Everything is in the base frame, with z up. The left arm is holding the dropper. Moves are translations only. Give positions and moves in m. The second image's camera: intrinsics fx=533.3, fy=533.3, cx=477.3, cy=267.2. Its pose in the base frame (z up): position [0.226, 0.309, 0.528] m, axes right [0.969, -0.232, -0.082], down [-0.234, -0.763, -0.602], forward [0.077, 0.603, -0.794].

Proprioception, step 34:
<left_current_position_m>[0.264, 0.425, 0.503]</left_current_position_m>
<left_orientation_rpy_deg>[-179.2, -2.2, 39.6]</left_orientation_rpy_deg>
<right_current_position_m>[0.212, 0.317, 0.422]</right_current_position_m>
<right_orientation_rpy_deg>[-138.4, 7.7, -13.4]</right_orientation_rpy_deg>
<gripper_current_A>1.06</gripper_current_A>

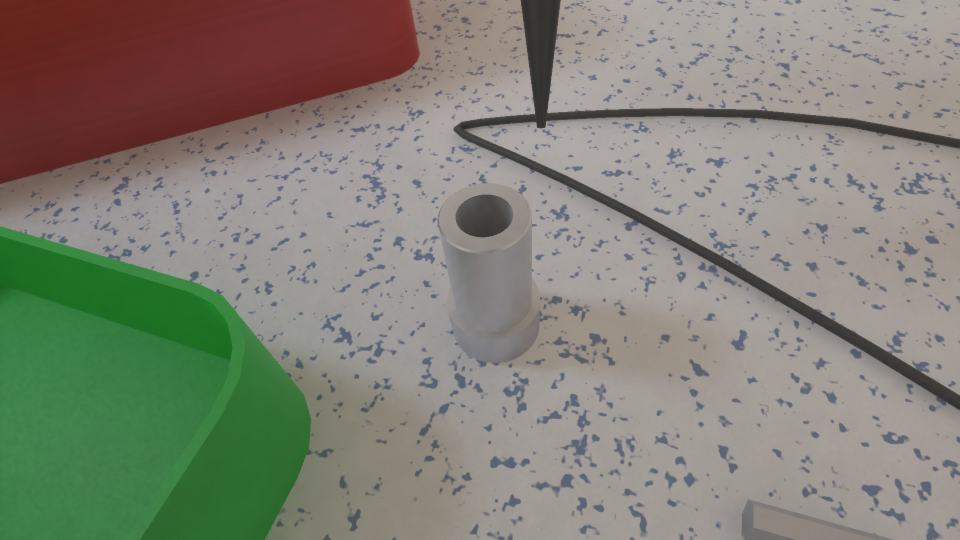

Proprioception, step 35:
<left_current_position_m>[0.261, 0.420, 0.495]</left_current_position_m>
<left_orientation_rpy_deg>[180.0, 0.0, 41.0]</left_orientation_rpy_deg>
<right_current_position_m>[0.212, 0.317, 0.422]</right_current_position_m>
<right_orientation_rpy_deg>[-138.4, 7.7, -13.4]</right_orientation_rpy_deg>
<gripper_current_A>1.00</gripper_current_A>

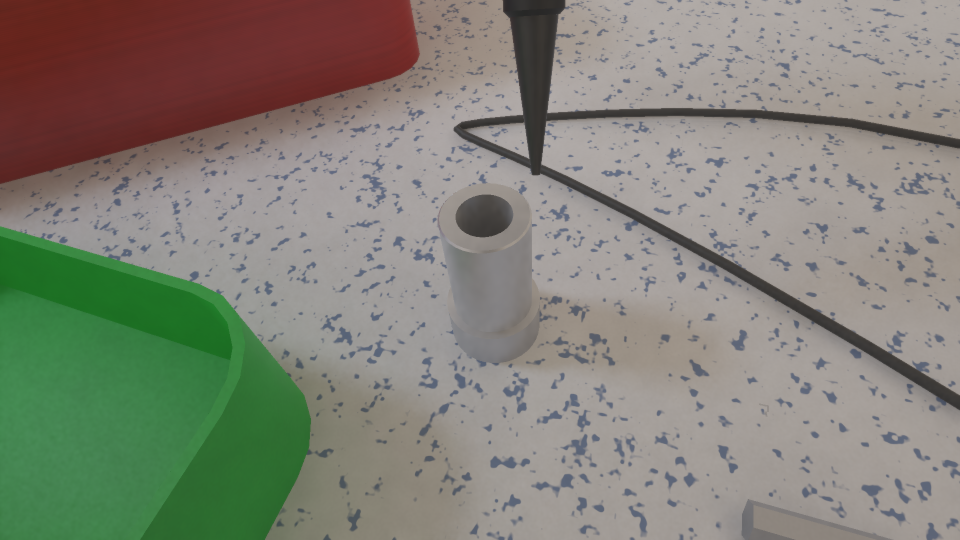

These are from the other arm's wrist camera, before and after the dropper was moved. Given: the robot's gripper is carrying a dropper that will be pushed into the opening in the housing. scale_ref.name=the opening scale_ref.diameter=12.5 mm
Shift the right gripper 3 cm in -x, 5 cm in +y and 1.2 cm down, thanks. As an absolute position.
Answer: [0.182, 0.367, 0.410]
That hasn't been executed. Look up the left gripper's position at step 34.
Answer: [0.264, 0.425, 0.503]
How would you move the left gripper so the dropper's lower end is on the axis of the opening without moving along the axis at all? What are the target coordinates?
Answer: [0.248, 0.415, 0.495]
